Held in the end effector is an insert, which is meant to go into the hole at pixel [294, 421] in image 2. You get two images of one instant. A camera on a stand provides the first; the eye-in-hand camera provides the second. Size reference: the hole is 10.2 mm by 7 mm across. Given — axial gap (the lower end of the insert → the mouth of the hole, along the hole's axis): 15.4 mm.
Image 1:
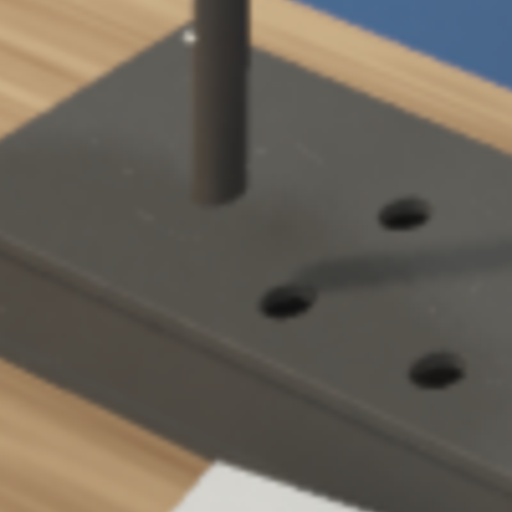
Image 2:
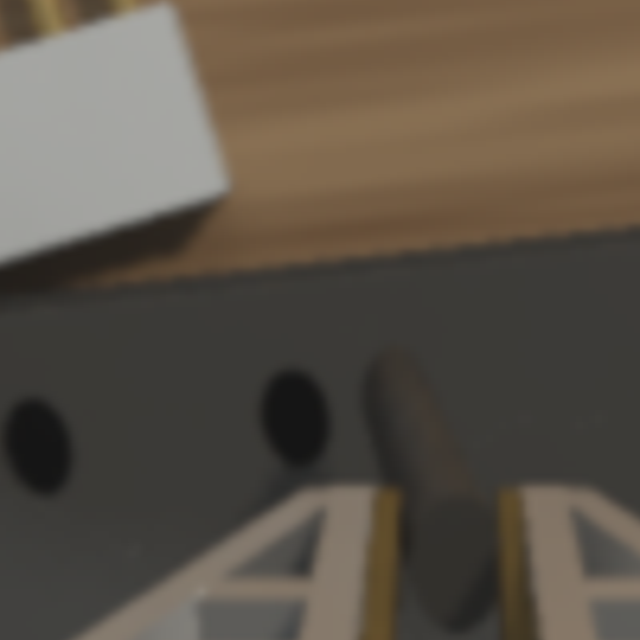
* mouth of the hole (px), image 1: [288, 299]
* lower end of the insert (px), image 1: [218, 193]
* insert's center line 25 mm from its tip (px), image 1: [221, 33]
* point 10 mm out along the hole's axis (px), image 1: [292, 241]
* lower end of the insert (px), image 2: [395, 397]
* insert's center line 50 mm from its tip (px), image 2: [446, 534]
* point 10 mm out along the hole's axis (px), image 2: [290, 438]
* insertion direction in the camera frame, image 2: [-0.03, -0.23, 0.97]
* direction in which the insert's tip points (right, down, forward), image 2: [-0.09, -0.27, 0.96]
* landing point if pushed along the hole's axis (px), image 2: [394, 373]
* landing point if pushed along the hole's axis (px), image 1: [214, 283]

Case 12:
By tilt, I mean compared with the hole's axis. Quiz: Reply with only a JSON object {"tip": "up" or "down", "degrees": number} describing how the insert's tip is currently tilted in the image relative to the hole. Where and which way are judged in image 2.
{"tip": "up", "degrees": 2}

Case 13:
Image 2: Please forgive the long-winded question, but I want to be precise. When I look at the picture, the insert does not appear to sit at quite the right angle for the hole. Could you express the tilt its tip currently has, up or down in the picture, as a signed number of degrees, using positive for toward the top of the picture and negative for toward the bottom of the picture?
+2°

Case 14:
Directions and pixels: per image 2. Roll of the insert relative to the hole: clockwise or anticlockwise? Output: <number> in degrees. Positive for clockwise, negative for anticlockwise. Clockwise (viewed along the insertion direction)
6

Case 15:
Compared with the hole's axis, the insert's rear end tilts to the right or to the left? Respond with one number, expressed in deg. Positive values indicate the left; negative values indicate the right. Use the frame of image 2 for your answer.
-4

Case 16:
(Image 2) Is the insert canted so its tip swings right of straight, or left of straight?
Left

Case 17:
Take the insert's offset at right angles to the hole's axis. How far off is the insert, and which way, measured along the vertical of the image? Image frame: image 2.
4.7 mm toward the top

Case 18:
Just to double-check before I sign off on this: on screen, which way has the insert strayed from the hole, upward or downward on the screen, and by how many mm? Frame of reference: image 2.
Upward, 4.7 mm
